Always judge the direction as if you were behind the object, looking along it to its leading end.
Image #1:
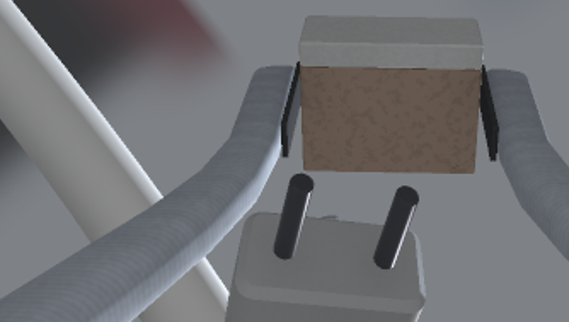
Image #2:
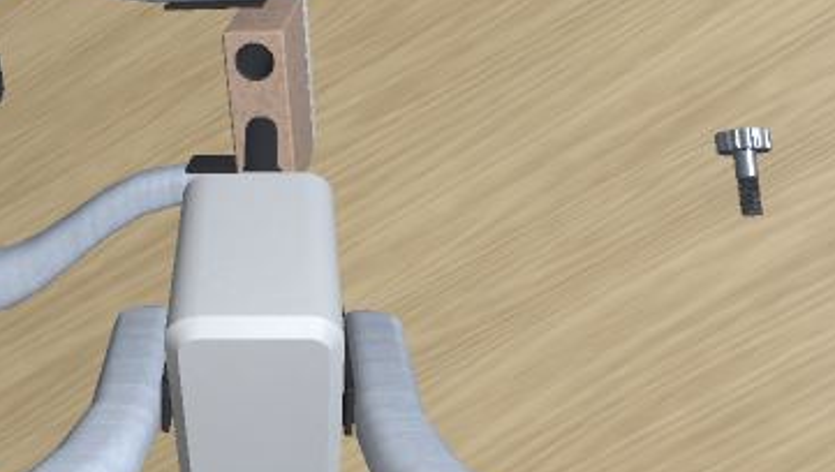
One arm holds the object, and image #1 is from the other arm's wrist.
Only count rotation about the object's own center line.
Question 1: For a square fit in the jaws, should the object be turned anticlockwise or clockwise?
clockwise
